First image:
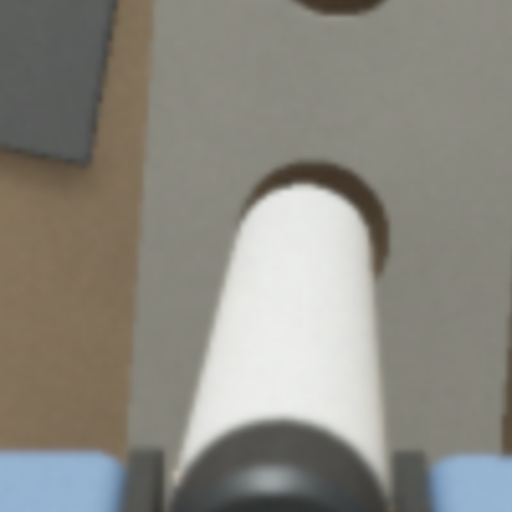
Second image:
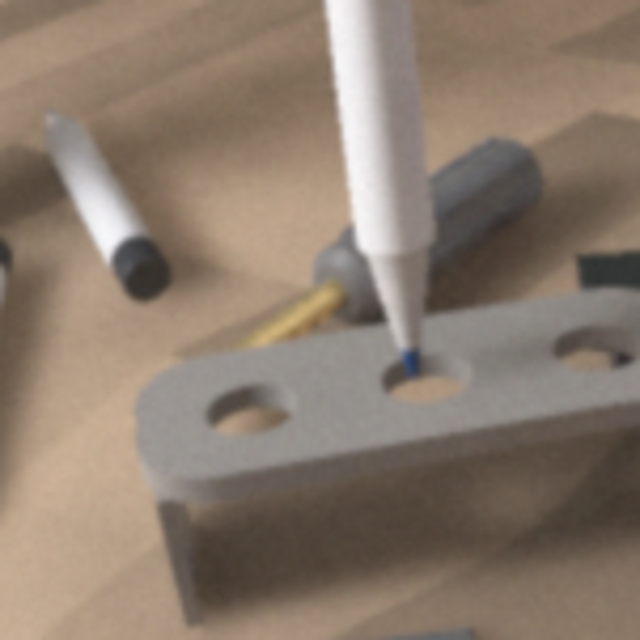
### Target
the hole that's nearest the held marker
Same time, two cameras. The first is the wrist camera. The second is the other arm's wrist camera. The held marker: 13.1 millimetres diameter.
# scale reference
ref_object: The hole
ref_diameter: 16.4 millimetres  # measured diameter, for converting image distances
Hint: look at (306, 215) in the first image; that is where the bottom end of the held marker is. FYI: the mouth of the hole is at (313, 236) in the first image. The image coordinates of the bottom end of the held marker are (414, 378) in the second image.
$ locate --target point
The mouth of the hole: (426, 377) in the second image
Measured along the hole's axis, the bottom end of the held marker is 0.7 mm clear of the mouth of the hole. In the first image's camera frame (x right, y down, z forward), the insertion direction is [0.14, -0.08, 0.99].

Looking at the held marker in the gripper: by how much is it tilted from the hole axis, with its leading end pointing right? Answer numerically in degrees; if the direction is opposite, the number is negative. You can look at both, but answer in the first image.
-7
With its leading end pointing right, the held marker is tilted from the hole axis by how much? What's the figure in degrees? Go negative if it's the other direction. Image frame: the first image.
-7
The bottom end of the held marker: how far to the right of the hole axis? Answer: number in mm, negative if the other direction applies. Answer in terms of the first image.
-0.7
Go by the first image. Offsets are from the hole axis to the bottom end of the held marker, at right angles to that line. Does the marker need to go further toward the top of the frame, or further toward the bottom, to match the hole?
Further toward the bottom
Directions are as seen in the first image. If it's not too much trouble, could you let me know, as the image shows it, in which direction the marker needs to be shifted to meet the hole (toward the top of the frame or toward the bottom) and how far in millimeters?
Toward the bottom of the frame, 2.3 mm
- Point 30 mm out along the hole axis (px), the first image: (271, 284)
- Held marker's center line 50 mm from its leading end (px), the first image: (299, 298)
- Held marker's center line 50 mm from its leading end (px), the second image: (380, 103)
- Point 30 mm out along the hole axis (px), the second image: (411, 224)
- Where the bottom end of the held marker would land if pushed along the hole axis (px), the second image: (414, 381)
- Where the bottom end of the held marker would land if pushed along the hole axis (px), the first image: (307, 214)
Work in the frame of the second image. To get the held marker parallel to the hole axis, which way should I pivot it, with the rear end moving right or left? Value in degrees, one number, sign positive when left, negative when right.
-1
